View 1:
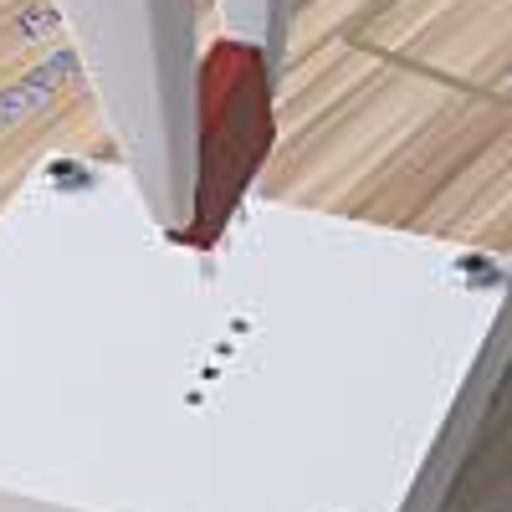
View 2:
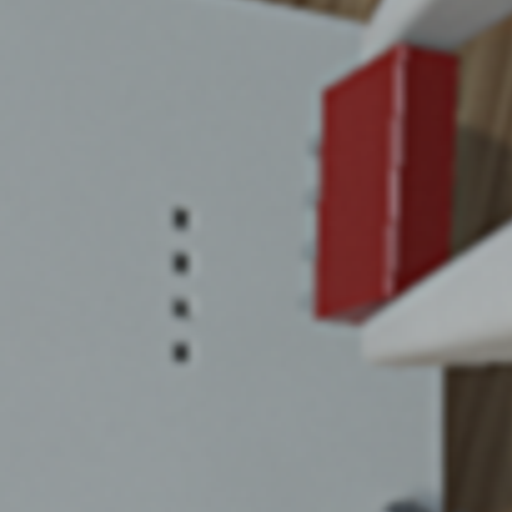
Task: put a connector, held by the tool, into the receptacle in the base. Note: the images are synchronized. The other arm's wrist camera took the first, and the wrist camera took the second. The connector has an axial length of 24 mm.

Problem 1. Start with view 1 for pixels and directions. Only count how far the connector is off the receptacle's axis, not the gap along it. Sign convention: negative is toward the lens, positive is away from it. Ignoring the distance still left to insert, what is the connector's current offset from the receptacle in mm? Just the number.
-1.9

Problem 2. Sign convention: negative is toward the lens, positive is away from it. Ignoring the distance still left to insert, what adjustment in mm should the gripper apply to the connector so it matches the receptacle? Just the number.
1.9

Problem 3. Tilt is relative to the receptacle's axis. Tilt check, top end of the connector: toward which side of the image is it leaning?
Left

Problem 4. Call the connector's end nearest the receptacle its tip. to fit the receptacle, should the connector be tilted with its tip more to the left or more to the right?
left

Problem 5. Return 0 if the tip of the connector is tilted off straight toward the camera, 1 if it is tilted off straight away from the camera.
1

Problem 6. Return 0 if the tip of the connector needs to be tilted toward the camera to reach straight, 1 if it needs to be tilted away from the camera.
0

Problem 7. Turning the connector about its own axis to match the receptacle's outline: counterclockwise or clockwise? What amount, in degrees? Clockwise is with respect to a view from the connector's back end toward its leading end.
0.0 deg
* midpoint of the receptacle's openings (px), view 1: [218, 360]
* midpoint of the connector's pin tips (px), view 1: [232, 234]
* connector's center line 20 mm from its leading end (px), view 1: [209, 120]
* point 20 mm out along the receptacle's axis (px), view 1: [203, 252]
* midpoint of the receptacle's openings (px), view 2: [184, 285]
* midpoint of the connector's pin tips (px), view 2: [309, 226]
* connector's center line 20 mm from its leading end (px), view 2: [404, 184]
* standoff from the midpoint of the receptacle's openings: 24.0 mm
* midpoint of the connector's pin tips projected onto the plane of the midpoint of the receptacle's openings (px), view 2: [221, 286]
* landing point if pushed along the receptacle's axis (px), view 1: [249, 365]
